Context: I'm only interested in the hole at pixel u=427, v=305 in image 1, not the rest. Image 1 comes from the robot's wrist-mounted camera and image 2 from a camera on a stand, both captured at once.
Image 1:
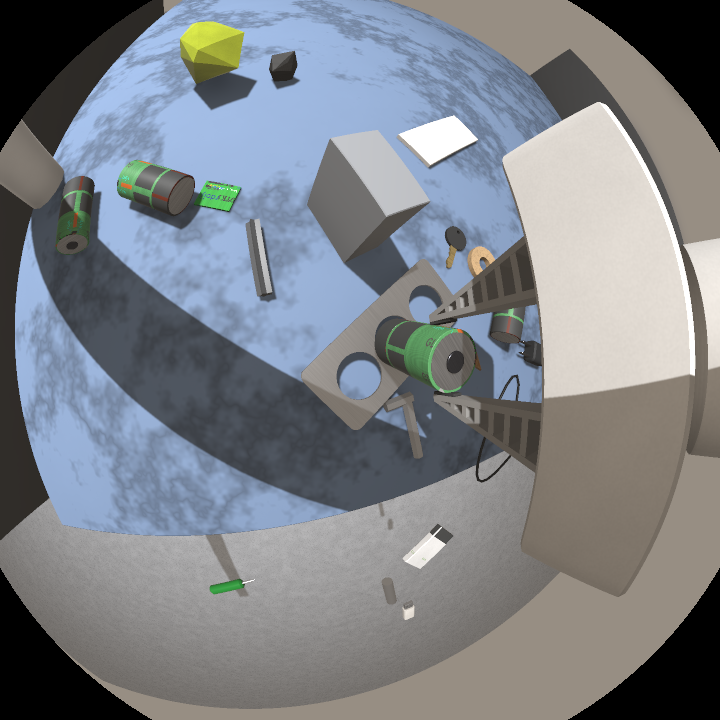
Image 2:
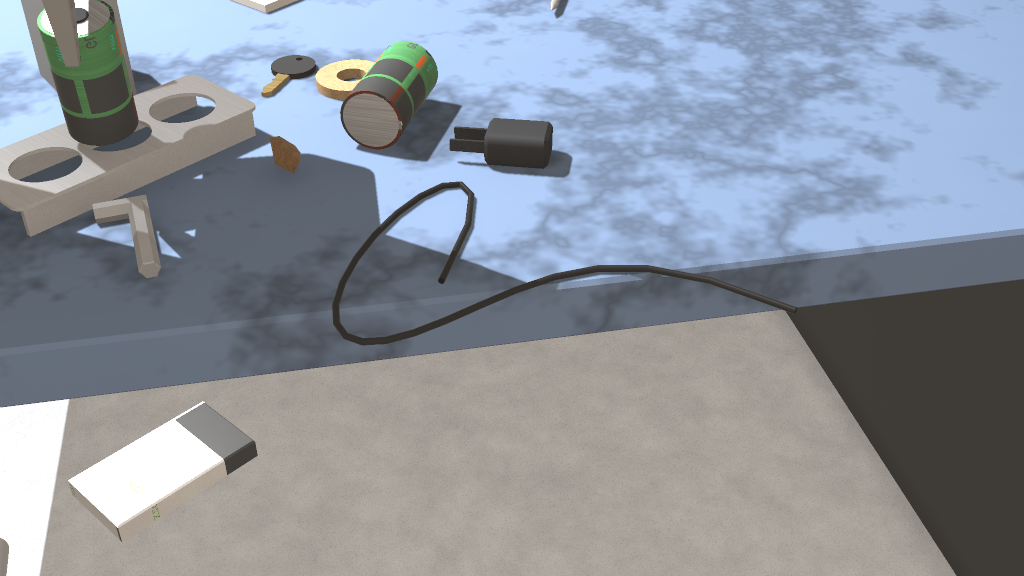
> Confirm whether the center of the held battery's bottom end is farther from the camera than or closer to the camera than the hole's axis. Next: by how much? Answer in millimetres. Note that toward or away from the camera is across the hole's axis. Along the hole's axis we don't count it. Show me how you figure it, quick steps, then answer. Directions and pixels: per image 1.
Image 1: tip at [395, 342], hole at [427, 305]
Image 2: tip at [103, 124], hole at [182, 107]
Let g be the gap along the axis, d the offset away from image 1's camera, and s the offset downward in image 1
s ≈ 22.4 mm
In image 1 it looks -27.7 mm out along the axis: 0.58 g + 0.81 d - 0.08 s = -27.7
In image 2 it looks -2.8 mm out along the axis: 0.9 g - 0.01 d - 0.44 s = -2.8
Solving: g = 7.4 mm, d = -37.3 mm
Answer: 37.3 mm closer
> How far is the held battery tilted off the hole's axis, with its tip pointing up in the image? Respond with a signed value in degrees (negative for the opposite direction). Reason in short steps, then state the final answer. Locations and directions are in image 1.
Tip at [395, 342]
50 mm back along its center line: [441, 357]
If it were straight, that would be at [439, 339]
The difference has a component of 18.0 px down in the image
At about 1.88 px/mm, that's 18.0 / 1.88 = 9.6 mm
Its tail end leans asin(9.6 / 50) = 11° that way, so its tip points up in the image
Answer: 11
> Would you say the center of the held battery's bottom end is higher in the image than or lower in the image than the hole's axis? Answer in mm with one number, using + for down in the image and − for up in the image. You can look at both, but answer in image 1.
22.4
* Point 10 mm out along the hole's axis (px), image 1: [434, 303]
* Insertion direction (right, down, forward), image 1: [-0.33, -0.03, 0.94]
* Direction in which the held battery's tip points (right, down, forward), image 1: [-0.36, -0.22, 0.91]
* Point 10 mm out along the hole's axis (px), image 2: [179, 89]
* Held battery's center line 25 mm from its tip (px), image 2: [92, 82]
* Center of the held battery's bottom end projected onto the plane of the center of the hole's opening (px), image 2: [106, 138]
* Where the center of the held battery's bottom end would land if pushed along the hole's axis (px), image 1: [391, 342]
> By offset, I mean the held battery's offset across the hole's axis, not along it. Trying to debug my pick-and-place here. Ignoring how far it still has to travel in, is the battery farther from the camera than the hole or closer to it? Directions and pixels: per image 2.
Closer
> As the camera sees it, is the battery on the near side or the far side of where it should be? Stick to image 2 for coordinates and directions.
the near side
